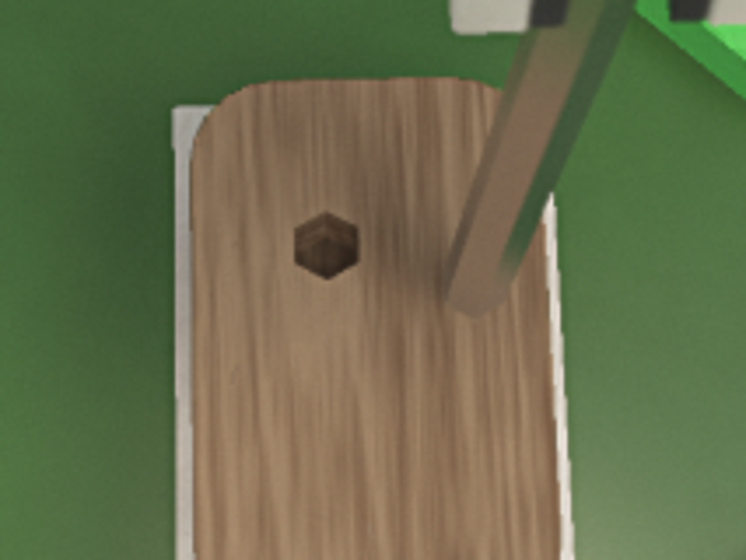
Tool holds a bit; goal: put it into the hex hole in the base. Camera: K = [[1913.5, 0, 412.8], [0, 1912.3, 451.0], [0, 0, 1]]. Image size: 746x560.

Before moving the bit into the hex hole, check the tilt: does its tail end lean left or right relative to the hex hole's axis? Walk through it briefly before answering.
Leading end at [472, 288]
50 mm back along its center line: [554, 76]
If it were straight, that would be at [516, 77]
The difference has a component of 37.8 px right
At about 13.44 px/mm, that's 37.8 / 13.44 = 2.8 mm
Its tail end leans asin(2.8 / 50) = 3° that way, so its leading end points left
Final answer: right
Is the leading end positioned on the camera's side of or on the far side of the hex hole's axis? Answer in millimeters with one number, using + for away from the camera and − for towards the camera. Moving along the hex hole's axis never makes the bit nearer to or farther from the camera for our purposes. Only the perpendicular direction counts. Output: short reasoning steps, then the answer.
Leading end at [472, 288], hex hole at [326, 245]
Gap along the axis ≈ 5.4 mm
Pushed straight in, it lands at [469, 305]
Its miss has a component of 47.1 px towards the camera
Scale that way ≈ 9.26 px/mm
Offset = 47.1 / 9.26 = 5.1 mm
Final answer: -5.1
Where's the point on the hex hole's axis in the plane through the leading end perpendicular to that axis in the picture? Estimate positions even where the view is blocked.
[326, 227]
